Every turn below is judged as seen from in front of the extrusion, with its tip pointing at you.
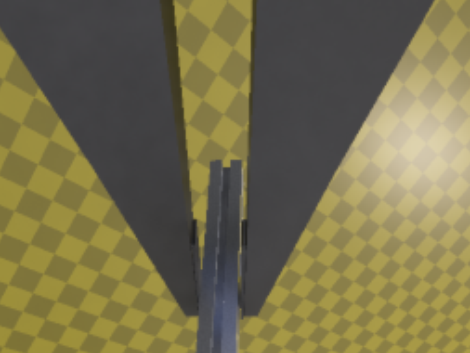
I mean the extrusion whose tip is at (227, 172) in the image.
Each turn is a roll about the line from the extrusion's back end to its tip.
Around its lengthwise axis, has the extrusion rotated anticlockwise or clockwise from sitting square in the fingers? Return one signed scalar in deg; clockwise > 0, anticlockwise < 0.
+4
